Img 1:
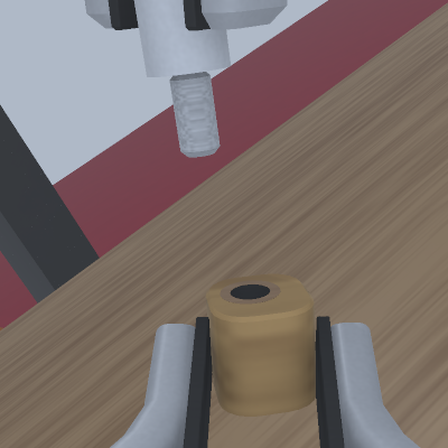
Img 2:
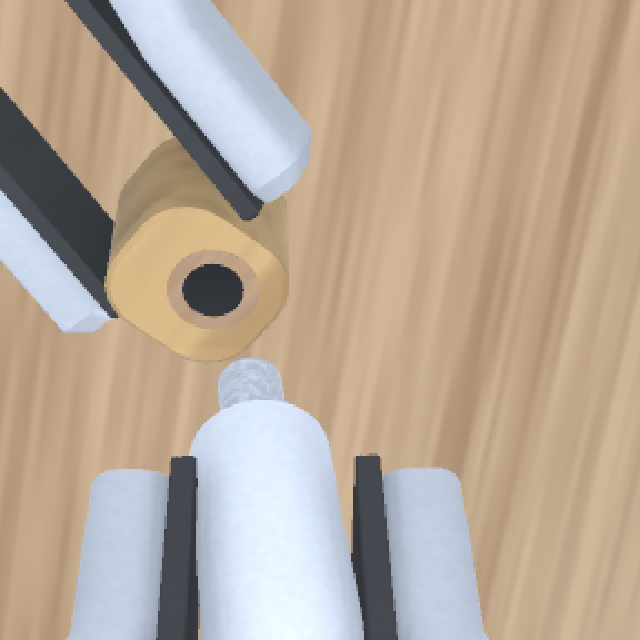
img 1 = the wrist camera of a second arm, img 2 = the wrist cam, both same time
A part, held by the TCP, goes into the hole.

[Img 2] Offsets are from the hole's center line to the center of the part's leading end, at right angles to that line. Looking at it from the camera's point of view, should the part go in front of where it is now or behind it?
behind
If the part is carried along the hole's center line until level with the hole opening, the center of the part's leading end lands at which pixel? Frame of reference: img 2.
[251, 253]
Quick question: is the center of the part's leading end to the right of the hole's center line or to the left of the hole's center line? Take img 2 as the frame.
right
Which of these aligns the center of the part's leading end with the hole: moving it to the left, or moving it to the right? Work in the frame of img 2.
left
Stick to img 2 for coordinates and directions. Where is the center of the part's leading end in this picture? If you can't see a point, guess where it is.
[249, 378]
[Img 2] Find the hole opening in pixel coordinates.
[213, 290]
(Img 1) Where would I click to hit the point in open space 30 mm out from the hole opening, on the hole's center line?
[237, 85]
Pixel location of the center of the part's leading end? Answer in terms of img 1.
[201, 154]
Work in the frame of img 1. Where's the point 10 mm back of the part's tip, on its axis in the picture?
[190, 79]
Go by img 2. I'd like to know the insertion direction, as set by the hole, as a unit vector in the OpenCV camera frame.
[0.01, -0.60, 0.80]
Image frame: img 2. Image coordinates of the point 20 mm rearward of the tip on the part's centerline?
[269, 529]
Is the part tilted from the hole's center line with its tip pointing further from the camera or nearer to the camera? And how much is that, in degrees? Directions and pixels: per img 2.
0.2° further
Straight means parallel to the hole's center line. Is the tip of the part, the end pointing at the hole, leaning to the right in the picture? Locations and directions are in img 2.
No
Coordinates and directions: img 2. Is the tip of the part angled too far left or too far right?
Too far left
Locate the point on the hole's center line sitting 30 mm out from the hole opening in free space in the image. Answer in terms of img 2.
[202, 480]
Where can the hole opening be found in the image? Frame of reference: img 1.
[250, 291]
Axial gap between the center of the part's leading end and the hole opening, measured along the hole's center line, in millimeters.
21.2 mm
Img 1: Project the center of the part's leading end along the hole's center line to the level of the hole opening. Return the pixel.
[213, 295]
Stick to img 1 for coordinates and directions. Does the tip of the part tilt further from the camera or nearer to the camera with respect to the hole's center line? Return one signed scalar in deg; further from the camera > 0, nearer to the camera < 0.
-3.4
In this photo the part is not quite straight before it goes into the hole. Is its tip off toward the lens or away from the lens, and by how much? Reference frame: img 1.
Toward the lens, 3.4°
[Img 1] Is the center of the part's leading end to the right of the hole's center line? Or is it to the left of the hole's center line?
left
